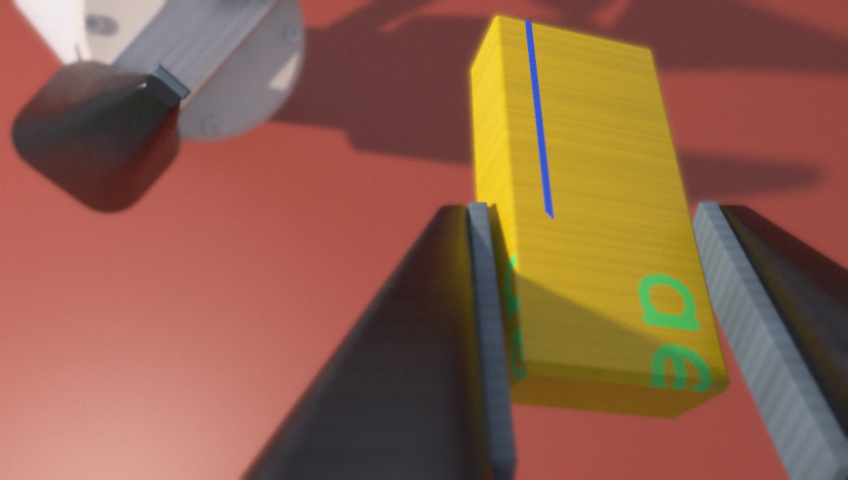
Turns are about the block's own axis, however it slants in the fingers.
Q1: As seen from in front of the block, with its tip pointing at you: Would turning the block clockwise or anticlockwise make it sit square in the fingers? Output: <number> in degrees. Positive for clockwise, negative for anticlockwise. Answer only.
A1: 15

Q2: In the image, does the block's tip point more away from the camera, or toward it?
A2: Away

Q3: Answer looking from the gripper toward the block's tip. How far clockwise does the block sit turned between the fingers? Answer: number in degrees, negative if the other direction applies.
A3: 15

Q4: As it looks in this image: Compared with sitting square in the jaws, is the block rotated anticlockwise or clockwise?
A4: Clockwise
